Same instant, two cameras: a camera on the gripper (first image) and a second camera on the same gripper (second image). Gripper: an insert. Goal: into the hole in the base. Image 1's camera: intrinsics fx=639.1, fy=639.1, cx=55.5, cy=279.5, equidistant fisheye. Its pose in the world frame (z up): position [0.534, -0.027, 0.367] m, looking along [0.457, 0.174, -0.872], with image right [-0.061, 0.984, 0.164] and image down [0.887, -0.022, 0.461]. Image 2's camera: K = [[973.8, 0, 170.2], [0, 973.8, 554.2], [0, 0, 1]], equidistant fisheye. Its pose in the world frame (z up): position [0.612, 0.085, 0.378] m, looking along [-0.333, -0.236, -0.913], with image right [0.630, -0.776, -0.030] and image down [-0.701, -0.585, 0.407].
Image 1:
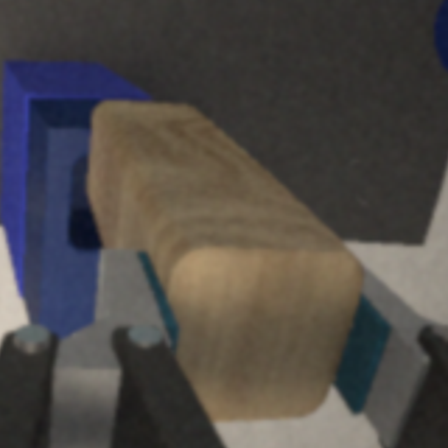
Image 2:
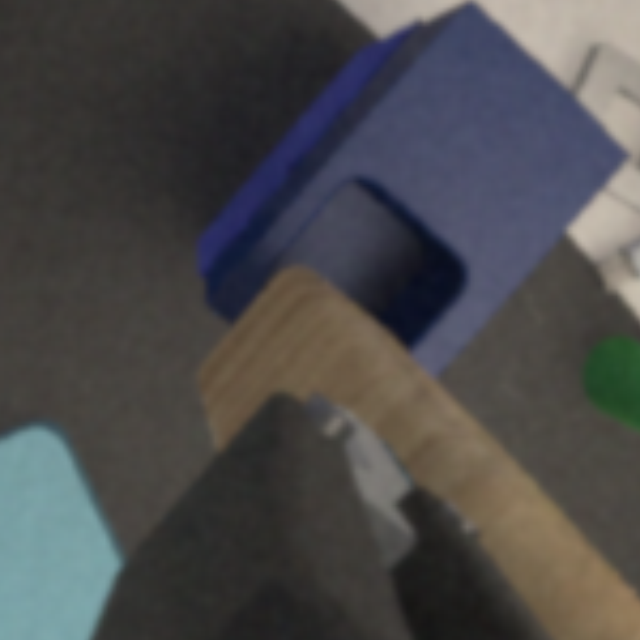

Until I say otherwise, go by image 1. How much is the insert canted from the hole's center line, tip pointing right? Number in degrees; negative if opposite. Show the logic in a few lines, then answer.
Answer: Tip at (143, 154)
50 mm back along its center line: (179, 210)
If it were straight, that would be at (199, 210)
The difference has a component of 19.5 px left
At about 3.62 px/mm, that's 19.5 / 3.62 = 5.4 mm
Its back end leans asin(5.4 / 50) = 6° that way, so its tip points right
So: 6
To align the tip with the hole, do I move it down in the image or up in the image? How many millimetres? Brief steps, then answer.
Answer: Tip at (143, 154), hole at (121, 204)
Gap along the axis ≈ 15.2 mm
Pushed straight in, it lands at (131, 142)
Its miss has a component of 61.8 px up in the image
Scale that way ≈ 2.67 px/mm
Offset = 61.8 / 2.67 = 23.1 mm
So: Down, 23.1 mm
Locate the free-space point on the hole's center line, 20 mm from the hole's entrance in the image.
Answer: (136, 225)
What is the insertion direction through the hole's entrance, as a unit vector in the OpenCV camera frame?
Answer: [-0.16, -0.46, 0.87]
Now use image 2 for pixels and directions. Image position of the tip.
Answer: (302, 368)
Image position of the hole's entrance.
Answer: (366, 281)
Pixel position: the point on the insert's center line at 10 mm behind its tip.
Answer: (311, 382)
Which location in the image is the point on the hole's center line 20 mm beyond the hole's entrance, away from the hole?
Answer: (382, 295)
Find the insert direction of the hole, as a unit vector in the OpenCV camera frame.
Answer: [0.03, -0.41, 0.91]
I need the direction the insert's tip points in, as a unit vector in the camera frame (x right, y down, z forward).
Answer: [-0.06, -0.46, 0.88]
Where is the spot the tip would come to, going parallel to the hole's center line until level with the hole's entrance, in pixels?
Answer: (295, 353)
